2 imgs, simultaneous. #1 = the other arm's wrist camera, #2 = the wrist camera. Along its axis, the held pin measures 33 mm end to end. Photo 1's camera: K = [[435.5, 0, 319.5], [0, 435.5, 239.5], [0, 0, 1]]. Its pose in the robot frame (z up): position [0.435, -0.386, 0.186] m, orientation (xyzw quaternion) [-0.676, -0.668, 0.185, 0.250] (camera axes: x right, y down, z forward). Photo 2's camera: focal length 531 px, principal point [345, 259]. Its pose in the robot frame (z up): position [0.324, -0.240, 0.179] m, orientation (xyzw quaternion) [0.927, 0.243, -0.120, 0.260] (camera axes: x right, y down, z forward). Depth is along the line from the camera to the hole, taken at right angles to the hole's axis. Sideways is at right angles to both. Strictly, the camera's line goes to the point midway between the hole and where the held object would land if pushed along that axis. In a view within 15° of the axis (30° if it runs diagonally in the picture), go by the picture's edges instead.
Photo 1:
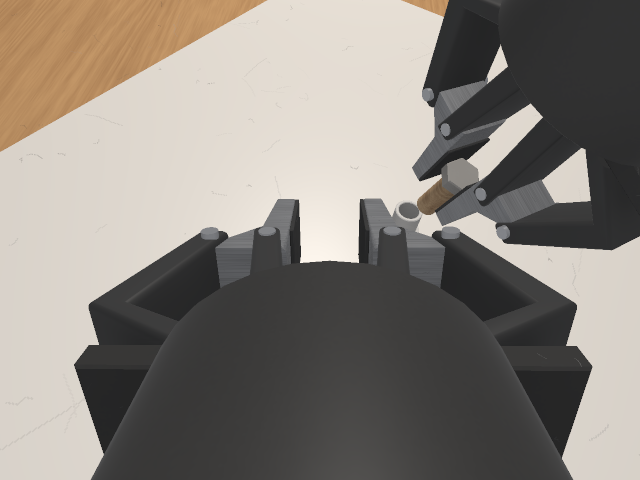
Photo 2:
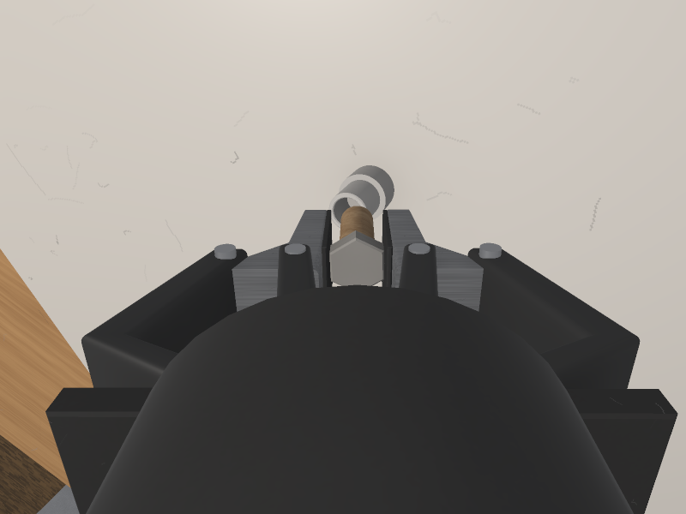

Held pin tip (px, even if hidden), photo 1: [425, 206]
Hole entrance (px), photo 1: [409, 210]
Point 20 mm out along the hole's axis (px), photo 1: [420, 182]
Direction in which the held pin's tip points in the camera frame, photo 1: [-0.24, 0.31, 0.92]
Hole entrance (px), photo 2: [347, 212]
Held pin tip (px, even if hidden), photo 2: [357, 219]
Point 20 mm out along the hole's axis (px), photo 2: [324, 236]
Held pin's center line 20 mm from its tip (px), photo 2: [357, 245]
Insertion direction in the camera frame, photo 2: [0.35, -0.42, 0.84]
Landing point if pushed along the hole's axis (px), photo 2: [366, 209]
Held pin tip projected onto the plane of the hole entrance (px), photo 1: [420, 218]

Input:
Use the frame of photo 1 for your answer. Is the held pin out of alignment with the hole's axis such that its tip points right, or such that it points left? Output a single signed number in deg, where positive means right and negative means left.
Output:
-15.5

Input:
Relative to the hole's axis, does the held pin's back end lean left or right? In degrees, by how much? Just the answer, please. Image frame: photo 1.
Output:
15.5° right

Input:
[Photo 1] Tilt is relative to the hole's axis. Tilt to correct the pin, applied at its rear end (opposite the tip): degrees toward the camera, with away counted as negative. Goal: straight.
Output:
-11.7°

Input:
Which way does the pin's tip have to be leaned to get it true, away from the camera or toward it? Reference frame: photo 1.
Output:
Toward

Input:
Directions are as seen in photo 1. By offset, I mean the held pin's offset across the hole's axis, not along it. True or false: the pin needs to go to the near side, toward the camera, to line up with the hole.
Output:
False
